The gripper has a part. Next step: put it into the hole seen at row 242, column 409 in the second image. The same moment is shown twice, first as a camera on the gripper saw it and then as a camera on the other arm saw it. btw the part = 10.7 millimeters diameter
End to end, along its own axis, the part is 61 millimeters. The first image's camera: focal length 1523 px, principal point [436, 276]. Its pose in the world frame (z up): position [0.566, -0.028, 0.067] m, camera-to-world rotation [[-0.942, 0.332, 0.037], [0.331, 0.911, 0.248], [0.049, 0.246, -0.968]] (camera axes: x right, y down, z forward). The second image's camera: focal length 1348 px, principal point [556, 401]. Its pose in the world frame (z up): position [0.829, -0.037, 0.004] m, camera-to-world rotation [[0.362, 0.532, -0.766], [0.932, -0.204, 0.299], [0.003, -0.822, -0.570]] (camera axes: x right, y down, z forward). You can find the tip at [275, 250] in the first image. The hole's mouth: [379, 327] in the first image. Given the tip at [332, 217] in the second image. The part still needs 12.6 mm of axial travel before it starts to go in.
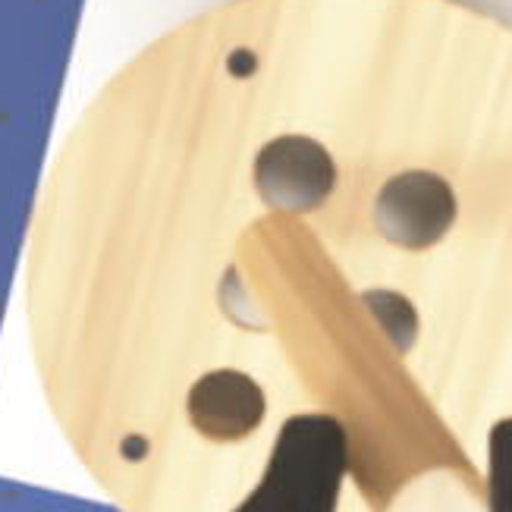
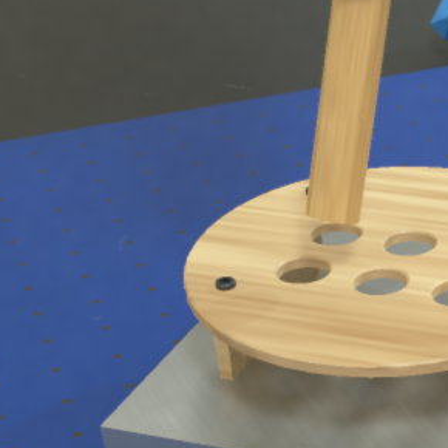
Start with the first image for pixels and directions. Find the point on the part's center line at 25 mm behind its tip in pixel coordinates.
[330, 340]
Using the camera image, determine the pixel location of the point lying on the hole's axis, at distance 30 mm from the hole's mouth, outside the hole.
[383, 399]
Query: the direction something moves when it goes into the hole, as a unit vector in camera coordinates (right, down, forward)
[-0.05, -0.25, 0.97]
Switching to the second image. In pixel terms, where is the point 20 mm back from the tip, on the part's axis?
[346, 115]
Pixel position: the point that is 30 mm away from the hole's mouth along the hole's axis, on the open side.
[400, 107]
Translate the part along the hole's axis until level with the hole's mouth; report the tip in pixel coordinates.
[338, 273]
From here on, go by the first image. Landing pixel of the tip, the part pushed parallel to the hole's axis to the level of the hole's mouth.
[280, 228]
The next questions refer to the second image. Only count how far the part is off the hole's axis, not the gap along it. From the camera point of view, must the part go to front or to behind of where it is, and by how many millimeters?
To behind, 11.3 mm
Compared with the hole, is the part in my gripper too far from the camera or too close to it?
It's too close to the camera.
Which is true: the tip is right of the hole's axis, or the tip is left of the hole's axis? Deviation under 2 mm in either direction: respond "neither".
Left
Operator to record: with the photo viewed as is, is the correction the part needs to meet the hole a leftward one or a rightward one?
Rightward
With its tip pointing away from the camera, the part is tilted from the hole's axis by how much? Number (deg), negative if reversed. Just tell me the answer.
-16
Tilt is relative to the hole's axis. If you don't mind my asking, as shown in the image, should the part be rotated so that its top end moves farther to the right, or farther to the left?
Its top end should move 13° farther to the left.
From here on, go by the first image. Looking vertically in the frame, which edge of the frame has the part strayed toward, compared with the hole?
The top edge
